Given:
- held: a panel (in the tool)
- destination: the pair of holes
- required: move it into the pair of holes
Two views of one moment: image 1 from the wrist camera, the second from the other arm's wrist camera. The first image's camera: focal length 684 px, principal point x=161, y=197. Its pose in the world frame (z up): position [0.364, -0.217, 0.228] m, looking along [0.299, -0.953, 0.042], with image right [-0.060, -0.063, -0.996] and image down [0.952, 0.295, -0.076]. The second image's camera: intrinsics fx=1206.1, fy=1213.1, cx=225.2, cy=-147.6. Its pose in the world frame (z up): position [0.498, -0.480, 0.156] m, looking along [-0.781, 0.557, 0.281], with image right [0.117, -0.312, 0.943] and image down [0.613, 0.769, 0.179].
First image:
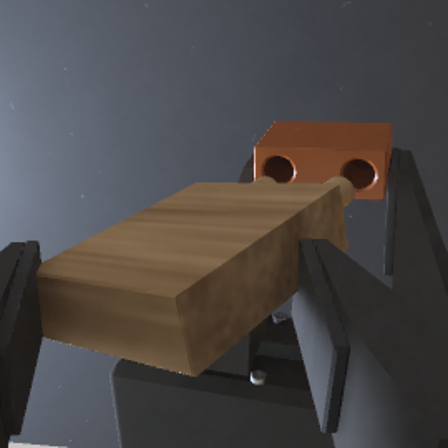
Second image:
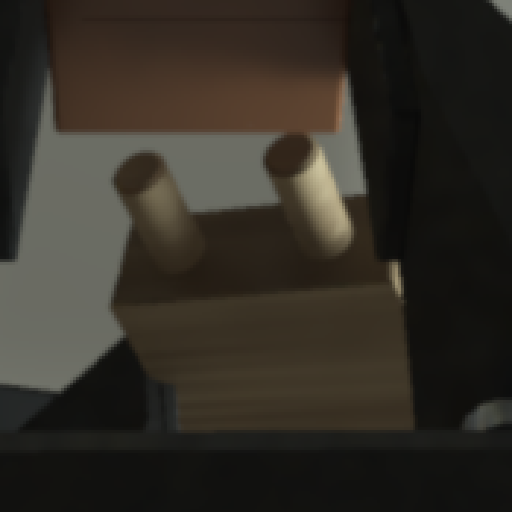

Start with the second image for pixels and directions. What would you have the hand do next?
Swing the panel's tail end 19 deg left, pivoting on its tip. Roll it 10 deg clockwise, as seen from its tail end. Move the panel 0.0017 m left and 0.0009 m away from the camera. Then push it straight in.
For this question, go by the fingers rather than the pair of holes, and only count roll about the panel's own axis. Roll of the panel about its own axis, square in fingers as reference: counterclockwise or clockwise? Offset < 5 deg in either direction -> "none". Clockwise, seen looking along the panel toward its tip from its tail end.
counterclockwise
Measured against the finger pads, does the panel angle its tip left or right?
left
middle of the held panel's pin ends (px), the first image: x=303, y=189
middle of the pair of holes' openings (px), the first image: x=317, y=173
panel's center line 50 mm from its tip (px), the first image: x=168, y=276
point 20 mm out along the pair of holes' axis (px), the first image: x=303, y=202
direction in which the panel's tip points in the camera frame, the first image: [0.64, -0.33, 0.69]
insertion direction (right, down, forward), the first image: [0.35, -0.35, 0.87]
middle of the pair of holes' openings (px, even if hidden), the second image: x=197, y=96
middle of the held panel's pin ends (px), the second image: x=211, y=160
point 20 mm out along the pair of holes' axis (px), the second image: x=197, y=215
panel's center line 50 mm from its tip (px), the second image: x=328, y=406
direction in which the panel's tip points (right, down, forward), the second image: [-0.32, -0.81, -0.50]
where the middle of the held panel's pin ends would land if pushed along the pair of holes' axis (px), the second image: x=212, y=101
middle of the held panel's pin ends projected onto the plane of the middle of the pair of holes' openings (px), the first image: x=310, y=176
